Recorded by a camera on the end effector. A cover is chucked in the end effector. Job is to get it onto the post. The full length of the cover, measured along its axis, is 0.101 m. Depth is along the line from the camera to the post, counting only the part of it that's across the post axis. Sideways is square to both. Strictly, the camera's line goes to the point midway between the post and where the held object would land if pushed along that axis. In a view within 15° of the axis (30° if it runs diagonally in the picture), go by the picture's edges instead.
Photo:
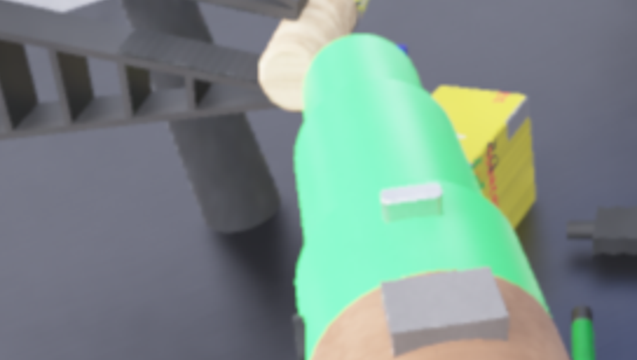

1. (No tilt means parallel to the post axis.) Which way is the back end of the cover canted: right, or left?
It's canted right.

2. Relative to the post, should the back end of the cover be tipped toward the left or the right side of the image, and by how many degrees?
Toward the left side, 14.0 degrees

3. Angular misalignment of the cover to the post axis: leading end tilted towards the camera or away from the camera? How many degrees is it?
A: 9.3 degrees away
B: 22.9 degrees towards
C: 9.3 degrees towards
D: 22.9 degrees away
A

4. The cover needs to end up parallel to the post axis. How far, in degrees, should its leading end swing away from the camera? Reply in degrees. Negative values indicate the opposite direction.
-9.3

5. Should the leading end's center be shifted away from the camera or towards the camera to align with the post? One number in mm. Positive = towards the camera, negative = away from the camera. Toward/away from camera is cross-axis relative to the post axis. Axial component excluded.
-7.5

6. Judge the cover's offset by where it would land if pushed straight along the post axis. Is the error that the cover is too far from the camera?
No

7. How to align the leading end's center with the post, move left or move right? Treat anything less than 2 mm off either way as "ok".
left

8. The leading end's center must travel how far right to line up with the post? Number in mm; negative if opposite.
-13.0

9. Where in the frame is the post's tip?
[292, 81]

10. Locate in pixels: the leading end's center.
[361, 96]

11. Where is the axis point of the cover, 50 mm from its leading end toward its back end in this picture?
[401, 244]

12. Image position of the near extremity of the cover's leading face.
[384, 39]

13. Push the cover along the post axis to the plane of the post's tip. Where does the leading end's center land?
[366, 82]

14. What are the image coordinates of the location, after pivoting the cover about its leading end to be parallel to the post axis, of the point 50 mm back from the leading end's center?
[305, 254]

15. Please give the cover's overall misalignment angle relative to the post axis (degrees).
16.8 degrees
